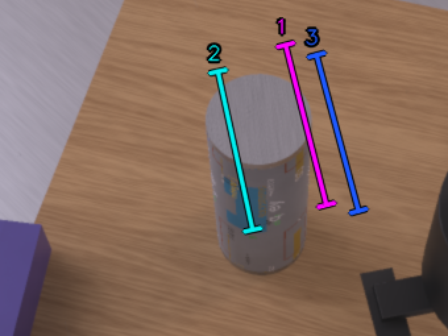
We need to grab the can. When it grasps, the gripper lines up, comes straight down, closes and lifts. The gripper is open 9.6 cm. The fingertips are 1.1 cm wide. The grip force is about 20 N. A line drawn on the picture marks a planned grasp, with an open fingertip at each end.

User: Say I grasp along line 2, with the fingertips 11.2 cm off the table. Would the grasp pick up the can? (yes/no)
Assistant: yes
